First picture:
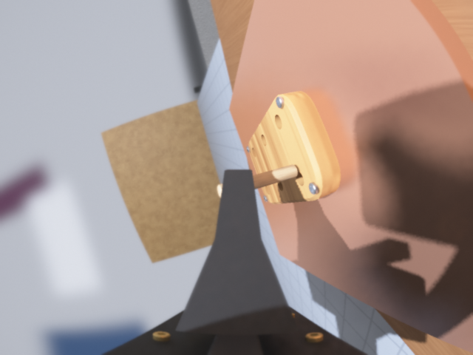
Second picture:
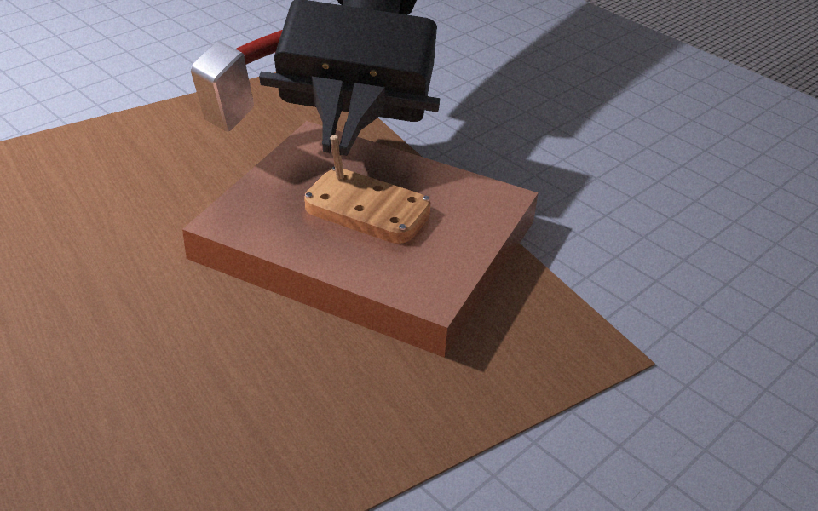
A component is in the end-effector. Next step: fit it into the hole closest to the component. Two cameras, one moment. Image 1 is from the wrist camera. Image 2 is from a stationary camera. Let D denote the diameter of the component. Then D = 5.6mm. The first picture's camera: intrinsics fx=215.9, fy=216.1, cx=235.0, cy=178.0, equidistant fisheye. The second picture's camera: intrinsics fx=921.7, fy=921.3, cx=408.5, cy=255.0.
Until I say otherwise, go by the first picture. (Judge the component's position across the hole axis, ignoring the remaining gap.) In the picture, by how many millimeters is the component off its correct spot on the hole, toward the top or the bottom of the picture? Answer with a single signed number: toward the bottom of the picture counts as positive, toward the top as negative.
-4.0 mm
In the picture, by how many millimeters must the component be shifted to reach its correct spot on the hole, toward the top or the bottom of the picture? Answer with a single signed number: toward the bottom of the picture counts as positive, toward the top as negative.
+4.0 mm
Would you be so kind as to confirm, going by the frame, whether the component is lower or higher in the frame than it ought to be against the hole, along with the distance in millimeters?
Higher, 4.0 mm
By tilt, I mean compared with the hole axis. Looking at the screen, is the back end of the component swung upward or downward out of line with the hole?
upward
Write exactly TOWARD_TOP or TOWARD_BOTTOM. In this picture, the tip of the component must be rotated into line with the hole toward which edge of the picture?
TOWARD_TOP
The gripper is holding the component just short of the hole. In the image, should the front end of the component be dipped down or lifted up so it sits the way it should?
up
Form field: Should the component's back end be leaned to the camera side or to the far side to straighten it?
The back end should be leaned 7.2° to the far side.
